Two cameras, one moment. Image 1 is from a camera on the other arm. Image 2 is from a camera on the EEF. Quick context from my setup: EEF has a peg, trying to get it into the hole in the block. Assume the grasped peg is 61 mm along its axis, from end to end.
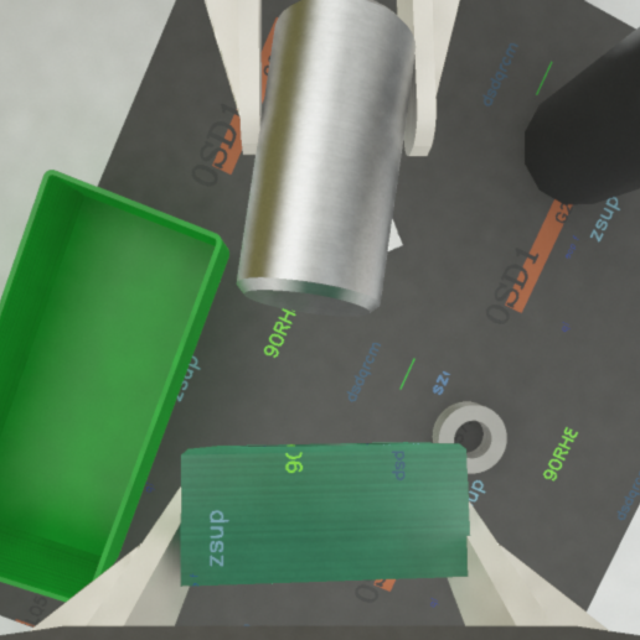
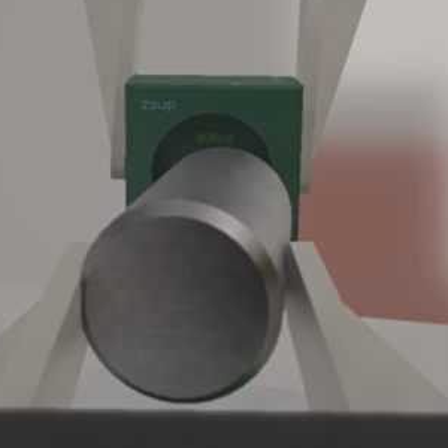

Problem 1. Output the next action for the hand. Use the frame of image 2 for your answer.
Tilt the peg's rear end 8.3° right and 5.7° to the far side, pivoting on its leading end. Shift the peg 1.8 mm left and 1.9 mm to the near side. Then slide it straight in.
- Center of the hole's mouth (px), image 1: (319, 444)
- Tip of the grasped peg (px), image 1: (307, 304)
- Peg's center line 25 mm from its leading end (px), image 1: (323, 193)
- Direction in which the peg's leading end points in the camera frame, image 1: [-0.14, 0.99, -0.04]
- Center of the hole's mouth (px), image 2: (211, 172)
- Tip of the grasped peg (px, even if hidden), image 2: (223, 213)
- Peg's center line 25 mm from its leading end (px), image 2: (208, 242)
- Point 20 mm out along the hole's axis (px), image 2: (213, 193)
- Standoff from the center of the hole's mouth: 30.7 mm
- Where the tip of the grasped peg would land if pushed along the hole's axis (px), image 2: (218, 178)
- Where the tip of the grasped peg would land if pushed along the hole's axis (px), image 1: (309, 444)
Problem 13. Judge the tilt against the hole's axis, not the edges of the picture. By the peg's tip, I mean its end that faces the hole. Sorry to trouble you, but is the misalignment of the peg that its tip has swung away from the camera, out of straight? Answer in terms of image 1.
Yes
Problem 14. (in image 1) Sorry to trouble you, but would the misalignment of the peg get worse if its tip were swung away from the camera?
Yes
